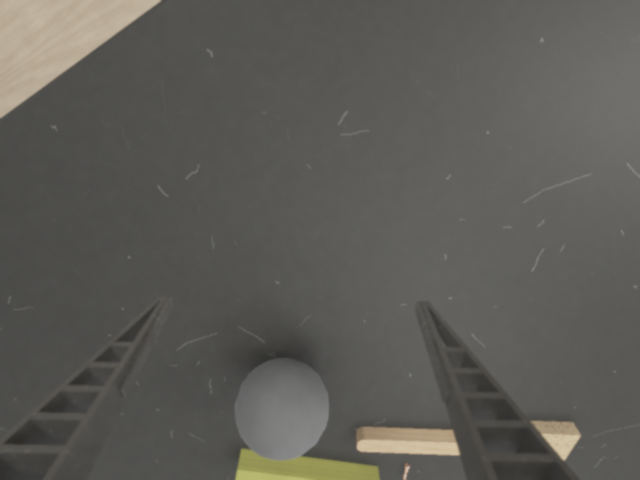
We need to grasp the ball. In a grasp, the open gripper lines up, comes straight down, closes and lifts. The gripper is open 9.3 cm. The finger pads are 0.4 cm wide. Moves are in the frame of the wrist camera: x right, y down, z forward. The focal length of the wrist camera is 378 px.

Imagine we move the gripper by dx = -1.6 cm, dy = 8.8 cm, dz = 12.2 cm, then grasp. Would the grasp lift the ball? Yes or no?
Yes

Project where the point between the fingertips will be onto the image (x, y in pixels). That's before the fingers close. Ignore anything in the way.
[283, 399]

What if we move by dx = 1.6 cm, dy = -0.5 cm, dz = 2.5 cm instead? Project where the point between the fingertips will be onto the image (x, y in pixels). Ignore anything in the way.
[333, 281]

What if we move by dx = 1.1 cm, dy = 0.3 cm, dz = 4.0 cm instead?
[321, 295]

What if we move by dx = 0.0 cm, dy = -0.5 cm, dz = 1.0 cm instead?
[295, 288]

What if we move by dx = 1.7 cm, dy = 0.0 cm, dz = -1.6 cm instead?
[339, 311]

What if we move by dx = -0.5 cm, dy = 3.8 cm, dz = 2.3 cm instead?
[285, 379]

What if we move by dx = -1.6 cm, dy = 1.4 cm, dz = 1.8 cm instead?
[260, 328]

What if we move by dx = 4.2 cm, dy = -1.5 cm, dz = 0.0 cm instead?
[402, 264]

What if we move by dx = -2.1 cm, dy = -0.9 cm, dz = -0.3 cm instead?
[237, 279]
